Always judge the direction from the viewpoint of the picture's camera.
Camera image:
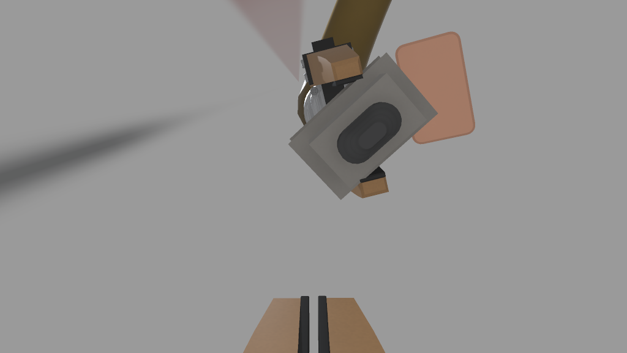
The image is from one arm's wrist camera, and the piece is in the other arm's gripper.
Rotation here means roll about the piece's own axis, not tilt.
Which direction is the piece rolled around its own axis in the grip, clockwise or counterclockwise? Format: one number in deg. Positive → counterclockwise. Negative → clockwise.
+29
